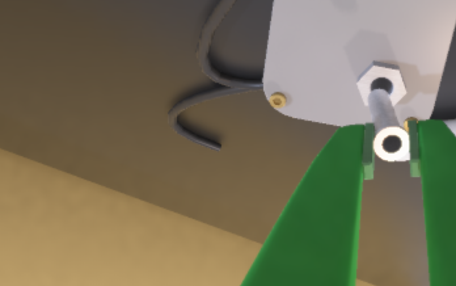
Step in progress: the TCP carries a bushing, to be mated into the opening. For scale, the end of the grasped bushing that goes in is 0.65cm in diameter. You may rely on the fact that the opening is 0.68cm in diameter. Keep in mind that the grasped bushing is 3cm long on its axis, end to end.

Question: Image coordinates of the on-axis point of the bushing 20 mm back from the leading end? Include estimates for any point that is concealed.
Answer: (386, 127)

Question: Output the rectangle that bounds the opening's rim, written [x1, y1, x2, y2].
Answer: [370, 77, 393, 98]

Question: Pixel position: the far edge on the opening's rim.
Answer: (381, 98)

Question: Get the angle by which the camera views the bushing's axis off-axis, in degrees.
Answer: 22°

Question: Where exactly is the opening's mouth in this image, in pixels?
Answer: (381, 88)

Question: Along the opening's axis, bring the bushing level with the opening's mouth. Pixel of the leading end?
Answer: (379, 90)

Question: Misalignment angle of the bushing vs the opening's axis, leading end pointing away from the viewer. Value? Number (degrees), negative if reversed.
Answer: 5

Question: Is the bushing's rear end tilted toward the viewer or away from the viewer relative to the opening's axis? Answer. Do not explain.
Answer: toward

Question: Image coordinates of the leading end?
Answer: (378, 99)

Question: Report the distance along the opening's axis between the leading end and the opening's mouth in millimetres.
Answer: 6 mm

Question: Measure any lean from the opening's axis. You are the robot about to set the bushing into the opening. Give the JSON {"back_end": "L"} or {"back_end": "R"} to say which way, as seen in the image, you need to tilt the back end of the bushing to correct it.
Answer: {"back_end": "L"}

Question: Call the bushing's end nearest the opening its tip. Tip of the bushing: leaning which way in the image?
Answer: Left

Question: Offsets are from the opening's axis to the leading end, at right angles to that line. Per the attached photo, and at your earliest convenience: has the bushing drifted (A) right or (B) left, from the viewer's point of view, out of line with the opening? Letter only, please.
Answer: B

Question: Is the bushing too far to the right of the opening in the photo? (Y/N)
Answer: N

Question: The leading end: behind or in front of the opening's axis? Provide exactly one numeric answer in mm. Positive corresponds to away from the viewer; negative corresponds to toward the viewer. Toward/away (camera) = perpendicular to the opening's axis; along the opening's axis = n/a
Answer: 1
